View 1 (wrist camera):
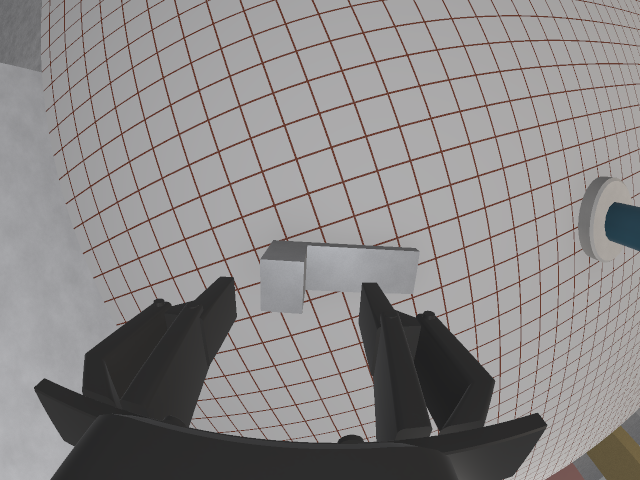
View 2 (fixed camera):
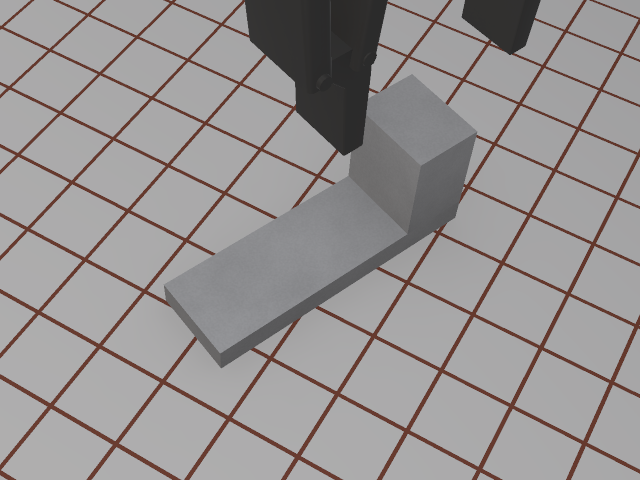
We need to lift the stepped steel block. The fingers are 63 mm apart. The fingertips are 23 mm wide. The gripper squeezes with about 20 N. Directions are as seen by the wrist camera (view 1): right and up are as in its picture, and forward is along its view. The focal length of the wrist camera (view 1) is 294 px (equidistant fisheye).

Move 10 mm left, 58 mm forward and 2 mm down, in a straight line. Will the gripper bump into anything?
No.

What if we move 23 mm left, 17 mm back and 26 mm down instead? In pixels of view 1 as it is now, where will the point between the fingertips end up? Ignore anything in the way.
(246, 360)

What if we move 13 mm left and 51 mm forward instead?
(283, 286)

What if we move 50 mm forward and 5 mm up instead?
(302, 278)

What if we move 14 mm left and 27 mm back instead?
(258, 314)
